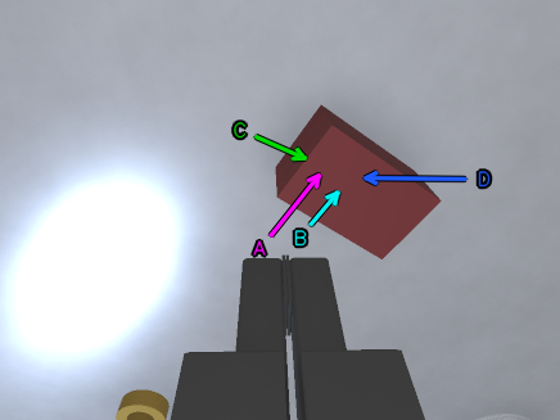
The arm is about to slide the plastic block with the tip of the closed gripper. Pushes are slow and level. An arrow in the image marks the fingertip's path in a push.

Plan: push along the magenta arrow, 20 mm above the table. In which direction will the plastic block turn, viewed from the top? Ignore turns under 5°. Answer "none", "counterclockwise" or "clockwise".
clockwise
